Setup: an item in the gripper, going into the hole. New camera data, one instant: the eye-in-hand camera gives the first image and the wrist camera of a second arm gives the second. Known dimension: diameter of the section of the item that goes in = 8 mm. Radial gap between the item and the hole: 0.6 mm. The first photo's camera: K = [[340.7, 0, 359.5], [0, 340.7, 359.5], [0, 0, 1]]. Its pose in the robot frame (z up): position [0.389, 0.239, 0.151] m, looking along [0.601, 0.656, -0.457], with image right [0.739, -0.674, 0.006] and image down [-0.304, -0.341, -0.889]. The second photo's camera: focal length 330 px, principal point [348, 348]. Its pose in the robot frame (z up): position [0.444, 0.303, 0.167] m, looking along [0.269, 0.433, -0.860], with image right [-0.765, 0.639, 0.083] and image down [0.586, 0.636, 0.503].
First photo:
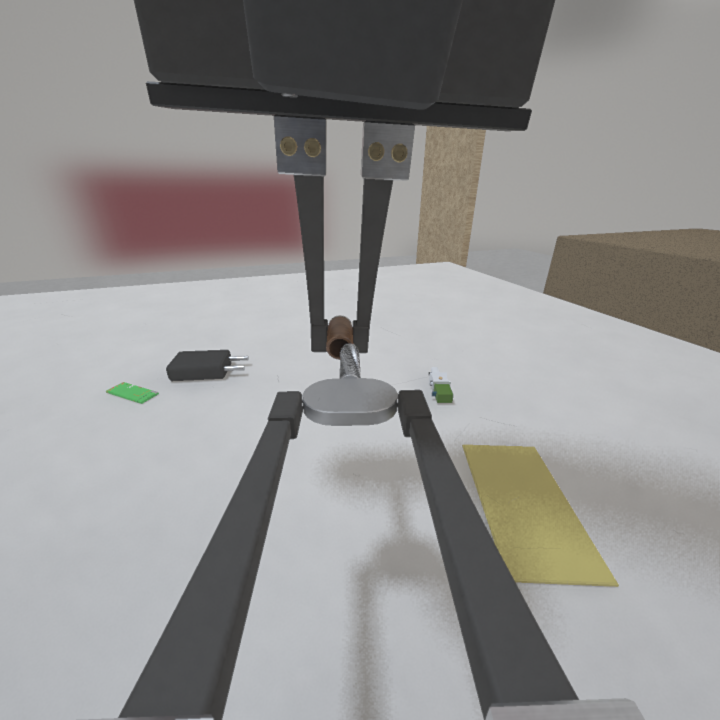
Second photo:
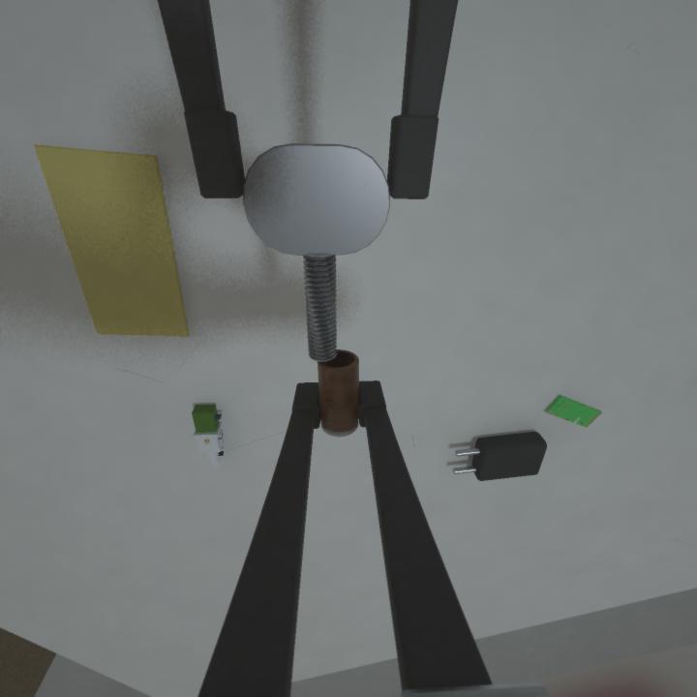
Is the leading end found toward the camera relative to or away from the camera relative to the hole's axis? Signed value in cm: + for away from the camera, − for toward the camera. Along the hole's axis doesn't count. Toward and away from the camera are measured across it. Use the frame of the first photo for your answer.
0.12

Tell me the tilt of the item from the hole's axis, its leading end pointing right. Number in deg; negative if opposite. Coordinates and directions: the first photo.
0.9

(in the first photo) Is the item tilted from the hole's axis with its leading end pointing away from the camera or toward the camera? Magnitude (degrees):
4.8° away
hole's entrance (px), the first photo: [339, 348]
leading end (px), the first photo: [349, 351]
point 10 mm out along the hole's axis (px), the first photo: [339, 359]
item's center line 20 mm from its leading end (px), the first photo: [350, 373]
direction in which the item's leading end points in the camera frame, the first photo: [-0.03, -0.42, 0.91]
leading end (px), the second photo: [322, 354]
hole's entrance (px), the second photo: [338, 358]
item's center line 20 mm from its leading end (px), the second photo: [320, 286]
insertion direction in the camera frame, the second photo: [0.01, 0.88, 0.47]
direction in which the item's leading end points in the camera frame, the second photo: [-0.02, 0.84, 0.54]
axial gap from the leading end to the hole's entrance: 0.09 cm
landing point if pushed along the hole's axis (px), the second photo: [322, 357]
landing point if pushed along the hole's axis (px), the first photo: [349, 350]
